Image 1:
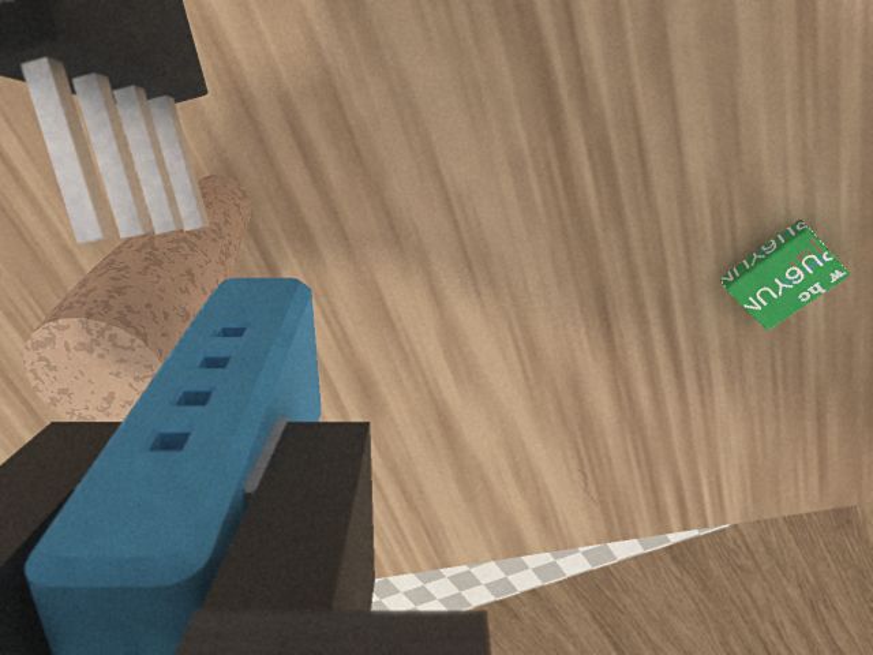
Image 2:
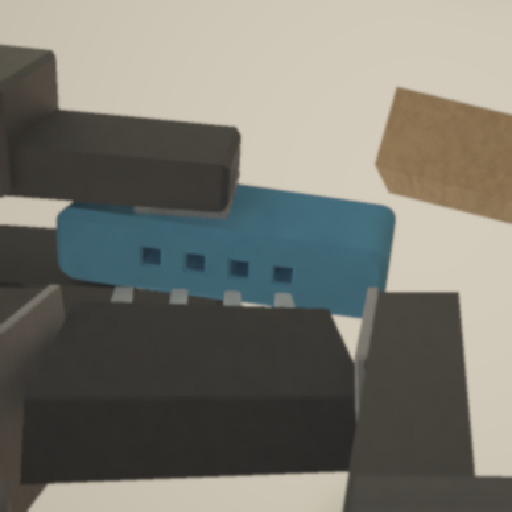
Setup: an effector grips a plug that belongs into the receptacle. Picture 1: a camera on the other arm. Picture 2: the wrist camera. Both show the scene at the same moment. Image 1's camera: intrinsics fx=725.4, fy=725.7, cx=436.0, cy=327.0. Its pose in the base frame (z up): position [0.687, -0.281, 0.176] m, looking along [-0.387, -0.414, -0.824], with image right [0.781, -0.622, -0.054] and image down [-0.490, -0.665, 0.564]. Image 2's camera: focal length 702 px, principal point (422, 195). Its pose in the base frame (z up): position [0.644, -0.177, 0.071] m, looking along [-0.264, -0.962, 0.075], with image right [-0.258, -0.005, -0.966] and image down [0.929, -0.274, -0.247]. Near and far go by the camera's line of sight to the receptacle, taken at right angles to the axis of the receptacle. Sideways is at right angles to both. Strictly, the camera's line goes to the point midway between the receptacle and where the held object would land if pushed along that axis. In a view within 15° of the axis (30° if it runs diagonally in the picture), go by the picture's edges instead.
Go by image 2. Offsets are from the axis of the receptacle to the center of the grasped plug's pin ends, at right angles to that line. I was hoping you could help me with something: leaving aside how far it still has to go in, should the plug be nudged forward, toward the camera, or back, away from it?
back
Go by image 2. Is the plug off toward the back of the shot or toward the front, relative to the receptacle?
Toward the front
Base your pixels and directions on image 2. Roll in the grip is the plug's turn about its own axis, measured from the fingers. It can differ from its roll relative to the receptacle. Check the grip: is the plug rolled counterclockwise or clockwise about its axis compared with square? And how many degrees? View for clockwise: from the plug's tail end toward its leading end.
clockwise, 8°
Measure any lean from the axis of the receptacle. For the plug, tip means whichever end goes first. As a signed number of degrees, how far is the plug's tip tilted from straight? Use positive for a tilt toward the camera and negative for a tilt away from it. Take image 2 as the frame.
-19°
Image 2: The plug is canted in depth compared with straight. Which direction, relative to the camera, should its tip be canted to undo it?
Toward the camera
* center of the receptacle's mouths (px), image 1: (203, 376)
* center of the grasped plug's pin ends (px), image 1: (154, 233)
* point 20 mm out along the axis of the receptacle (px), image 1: (175, 205)
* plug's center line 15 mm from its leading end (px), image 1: (112, 91)
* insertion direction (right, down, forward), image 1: [0.00, 0.90, 0.44]
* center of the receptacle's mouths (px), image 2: (216, 266)
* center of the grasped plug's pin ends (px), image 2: (205, 297)
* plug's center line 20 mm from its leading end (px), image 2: (205, 347)
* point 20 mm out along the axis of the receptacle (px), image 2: (178, 328)
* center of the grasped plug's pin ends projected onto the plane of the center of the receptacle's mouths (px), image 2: (233, 250)
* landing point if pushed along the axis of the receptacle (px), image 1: (178, 364)
